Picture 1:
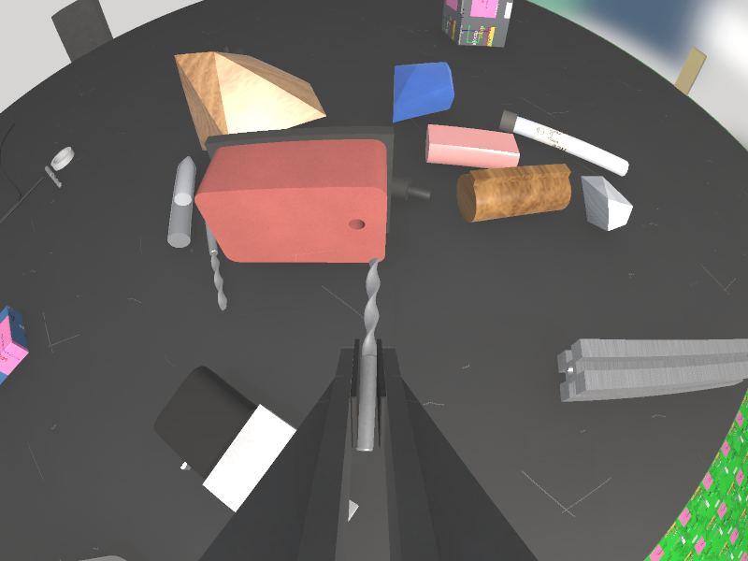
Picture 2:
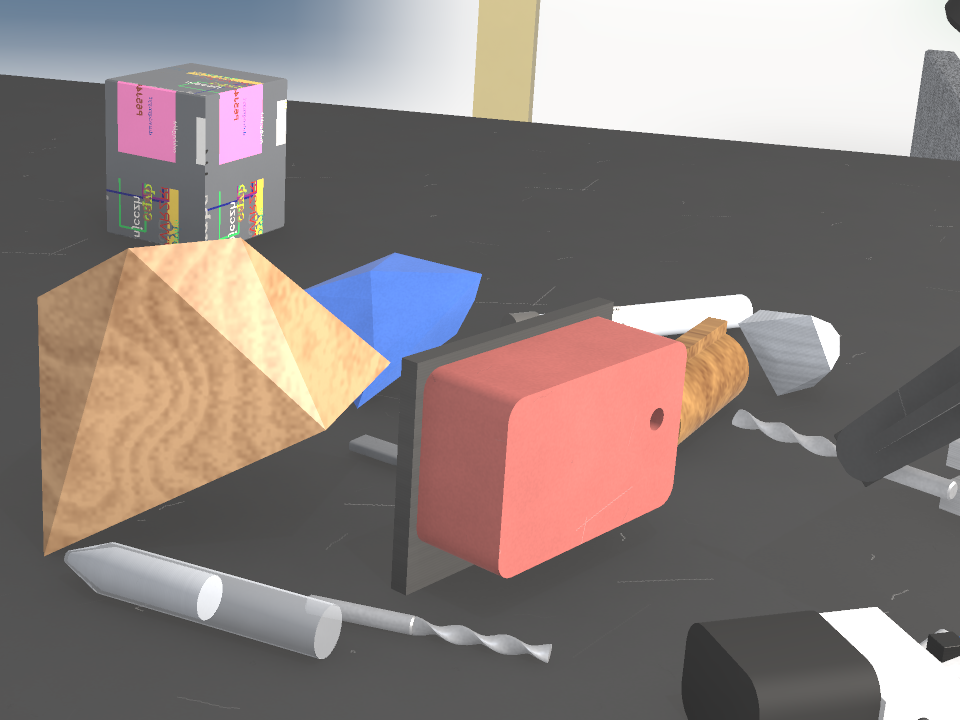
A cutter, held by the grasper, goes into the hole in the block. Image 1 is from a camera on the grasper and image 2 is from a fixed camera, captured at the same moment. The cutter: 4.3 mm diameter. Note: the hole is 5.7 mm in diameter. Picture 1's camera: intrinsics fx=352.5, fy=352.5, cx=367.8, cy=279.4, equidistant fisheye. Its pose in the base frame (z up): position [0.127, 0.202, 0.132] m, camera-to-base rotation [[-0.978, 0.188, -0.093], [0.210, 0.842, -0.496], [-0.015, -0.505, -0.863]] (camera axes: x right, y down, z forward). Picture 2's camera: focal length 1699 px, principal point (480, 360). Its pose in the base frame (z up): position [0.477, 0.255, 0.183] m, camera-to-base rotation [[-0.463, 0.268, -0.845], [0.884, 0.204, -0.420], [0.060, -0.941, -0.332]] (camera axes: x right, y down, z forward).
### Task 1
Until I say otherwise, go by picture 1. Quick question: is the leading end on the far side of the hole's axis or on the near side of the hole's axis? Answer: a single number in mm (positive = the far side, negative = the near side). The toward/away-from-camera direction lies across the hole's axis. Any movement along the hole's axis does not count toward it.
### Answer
-4.7
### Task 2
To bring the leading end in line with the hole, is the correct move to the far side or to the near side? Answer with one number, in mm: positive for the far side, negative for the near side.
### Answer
4.7
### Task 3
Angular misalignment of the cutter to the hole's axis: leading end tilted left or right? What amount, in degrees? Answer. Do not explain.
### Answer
right, 1°
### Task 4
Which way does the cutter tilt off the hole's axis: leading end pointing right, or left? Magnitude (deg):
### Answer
right, 1°
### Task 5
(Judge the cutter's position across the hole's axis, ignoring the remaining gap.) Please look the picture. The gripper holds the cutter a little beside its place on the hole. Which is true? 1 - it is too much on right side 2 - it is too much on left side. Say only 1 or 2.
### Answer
1
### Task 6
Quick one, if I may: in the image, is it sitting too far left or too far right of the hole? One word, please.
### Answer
right
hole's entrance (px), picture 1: (356, 224)
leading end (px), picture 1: (374, 260)
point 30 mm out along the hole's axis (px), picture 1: (352, 301)
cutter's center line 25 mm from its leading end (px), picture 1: (370, 335)
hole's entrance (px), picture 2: (656, 419)
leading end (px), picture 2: (736, 416)
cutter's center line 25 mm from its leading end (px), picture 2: (827, 448)
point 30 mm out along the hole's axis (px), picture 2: (763, 456)
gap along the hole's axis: 18.0 mm
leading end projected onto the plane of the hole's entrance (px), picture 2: (673, 395)
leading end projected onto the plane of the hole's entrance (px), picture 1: (375, 216)
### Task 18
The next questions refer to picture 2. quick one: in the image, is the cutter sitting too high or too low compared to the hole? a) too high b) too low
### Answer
a
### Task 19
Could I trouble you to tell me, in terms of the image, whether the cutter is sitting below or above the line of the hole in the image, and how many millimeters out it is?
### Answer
Above, 6.7 mm
